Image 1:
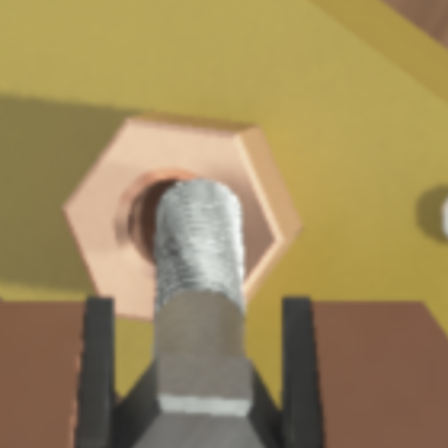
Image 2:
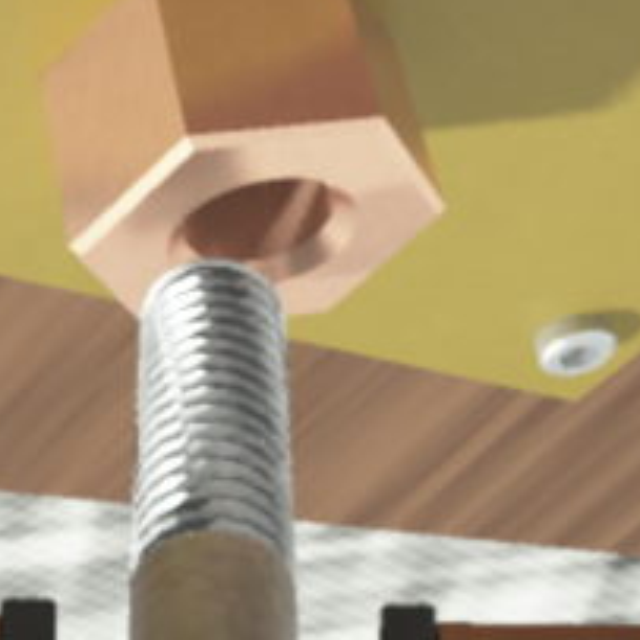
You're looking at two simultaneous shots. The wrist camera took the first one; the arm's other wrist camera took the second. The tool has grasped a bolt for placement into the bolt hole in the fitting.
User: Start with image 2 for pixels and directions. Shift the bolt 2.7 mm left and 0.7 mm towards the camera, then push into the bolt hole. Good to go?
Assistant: Not yet. That move goes the wrong way. Tilt the bolt's tail end 7.6° right and 24.2° away from the camera, pivoting on its tip. Shift the bolt 2.7 mm right and 0.7 mm towards the camera. Then slide it straight in.
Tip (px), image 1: [199, 213]
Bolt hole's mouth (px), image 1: [170, 225]
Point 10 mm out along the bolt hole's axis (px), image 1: [137, 242]
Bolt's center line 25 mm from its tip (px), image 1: [199, 418]
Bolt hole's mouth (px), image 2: [263, 235]
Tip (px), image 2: [213, 314]
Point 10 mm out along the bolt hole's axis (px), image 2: [318, 465]
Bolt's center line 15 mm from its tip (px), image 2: [213, 596]
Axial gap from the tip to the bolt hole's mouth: 2.5 mm
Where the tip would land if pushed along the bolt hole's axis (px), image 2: [201, 260]
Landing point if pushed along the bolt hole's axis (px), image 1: [206, 210]
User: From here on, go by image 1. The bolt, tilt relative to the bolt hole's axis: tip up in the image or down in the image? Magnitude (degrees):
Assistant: Up, 22.6°
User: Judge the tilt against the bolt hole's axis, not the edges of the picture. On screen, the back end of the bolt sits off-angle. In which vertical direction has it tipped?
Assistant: Down
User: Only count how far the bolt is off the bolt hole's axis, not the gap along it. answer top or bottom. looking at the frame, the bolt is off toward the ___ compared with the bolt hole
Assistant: top
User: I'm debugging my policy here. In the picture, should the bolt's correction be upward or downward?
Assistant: Downward
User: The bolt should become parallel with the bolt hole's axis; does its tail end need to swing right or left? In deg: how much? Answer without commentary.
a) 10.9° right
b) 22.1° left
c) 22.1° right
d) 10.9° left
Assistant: d
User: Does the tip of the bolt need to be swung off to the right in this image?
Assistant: Yes.
